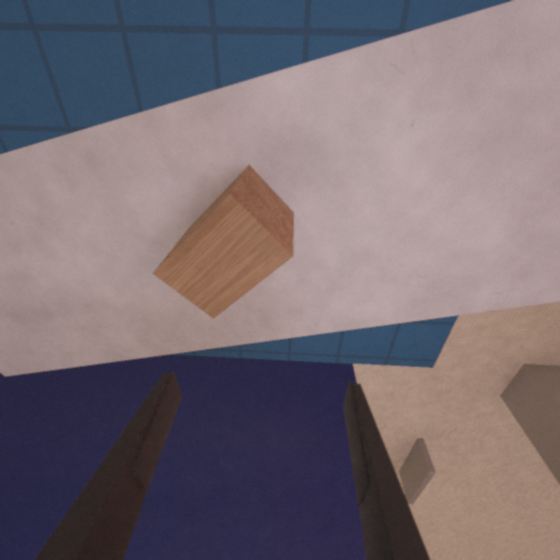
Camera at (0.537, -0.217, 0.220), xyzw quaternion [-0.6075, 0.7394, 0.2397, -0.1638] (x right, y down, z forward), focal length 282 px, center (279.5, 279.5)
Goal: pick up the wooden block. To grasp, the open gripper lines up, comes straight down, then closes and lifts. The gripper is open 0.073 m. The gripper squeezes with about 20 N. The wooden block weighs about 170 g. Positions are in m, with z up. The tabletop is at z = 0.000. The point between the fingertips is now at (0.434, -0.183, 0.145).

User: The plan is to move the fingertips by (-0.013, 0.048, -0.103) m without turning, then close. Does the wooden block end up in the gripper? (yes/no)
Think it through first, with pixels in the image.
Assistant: Open fingertips: (174, 288) and (266, 292)
Their height above the table: 0.042 m
Way in: clear.
The fingers overlap it by 0.031 m from their tips.
They meet a corner or a slope.
That's too steep for friction to hold.
Answer: no

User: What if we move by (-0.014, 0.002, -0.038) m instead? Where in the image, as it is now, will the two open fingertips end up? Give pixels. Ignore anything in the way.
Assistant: (207, 343) and (334, 349)

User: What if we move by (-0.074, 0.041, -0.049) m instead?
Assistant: (190, 394) and (288, 400)
